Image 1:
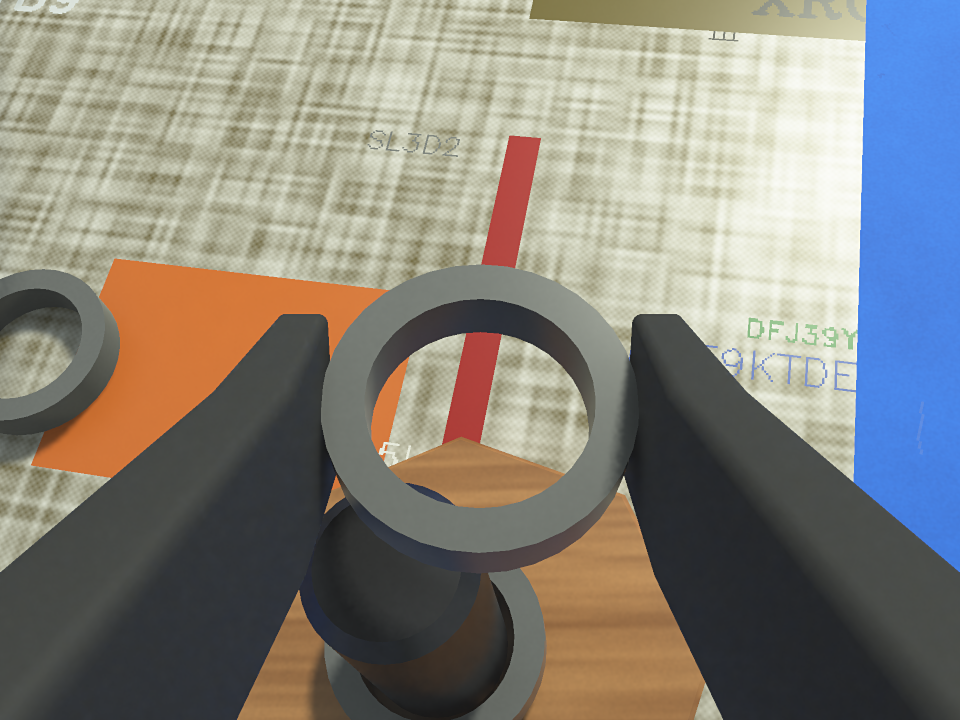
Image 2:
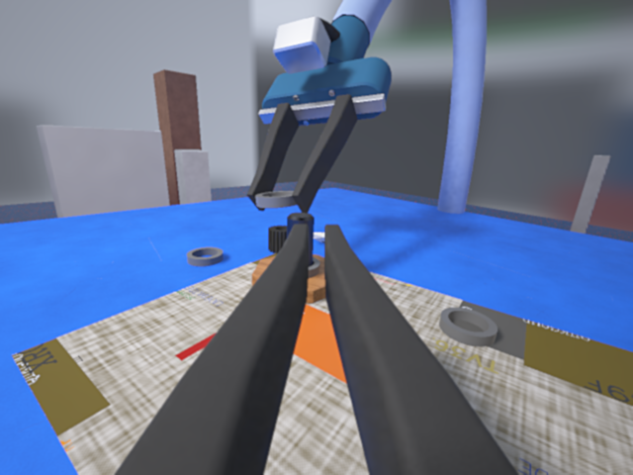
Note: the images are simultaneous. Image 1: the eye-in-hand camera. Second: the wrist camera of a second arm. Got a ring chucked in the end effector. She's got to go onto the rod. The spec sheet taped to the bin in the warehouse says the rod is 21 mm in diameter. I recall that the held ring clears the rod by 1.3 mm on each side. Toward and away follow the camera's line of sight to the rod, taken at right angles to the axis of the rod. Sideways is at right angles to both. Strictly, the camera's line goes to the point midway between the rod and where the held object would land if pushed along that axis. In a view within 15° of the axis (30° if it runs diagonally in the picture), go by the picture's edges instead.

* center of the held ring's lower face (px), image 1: (480, 427)
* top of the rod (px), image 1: (386, 564)
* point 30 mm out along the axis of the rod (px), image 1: (323, 469)
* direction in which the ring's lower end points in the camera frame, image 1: [0.00, 0.47, 0.88]
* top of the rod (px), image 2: (300, 214)
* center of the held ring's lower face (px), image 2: (279, 204)
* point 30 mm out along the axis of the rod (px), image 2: (301, 174)
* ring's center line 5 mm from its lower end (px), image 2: (278, 197)
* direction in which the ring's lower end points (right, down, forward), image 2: [0.05, 0.96, 0.28]
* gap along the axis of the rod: 8.9 mm
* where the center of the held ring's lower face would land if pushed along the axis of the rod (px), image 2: (279, 215)
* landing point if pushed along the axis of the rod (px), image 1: (487, 457)
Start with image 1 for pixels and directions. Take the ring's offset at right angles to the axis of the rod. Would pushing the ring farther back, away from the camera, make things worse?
Yes
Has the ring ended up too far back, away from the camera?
Yes
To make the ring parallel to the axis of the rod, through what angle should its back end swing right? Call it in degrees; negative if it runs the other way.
-5
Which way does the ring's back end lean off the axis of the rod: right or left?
right
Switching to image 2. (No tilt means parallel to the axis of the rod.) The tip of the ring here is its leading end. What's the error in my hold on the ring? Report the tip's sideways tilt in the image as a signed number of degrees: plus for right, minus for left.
5°
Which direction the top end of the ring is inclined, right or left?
It is inclined to the left.
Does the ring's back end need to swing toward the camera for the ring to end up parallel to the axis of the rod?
yes
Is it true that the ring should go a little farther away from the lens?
Yes
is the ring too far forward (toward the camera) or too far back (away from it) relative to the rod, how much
too far forward, 5.1 mm
